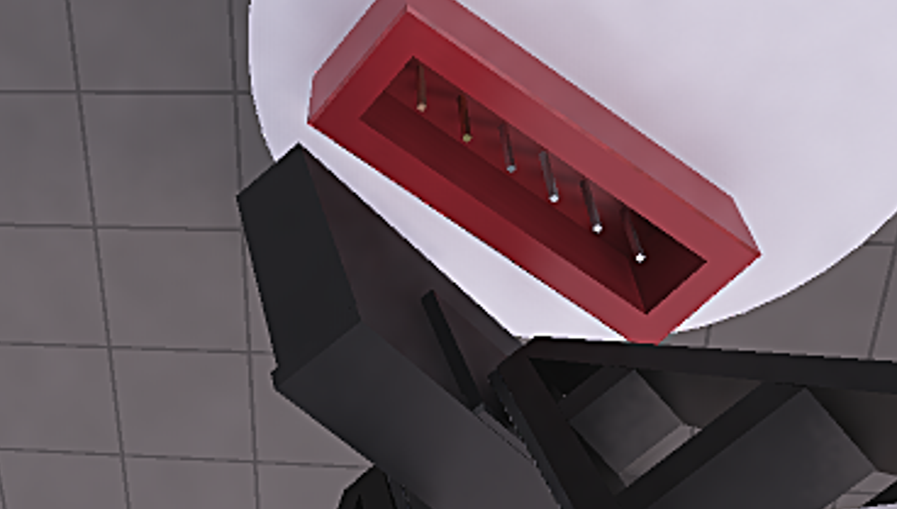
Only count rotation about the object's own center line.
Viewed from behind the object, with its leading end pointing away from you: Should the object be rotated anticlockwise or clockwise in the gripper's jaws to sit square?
Clockwise
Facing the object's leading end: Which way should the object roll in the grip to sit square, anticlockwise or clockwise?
Anticlockwise
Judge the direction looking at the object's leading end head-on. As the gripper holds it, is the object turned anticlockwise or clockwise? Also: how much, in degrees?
Clockwise, 2.7 degrees
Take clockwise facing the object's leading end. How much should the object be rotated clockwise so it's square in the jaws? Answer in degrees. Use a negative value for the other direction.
-2.7
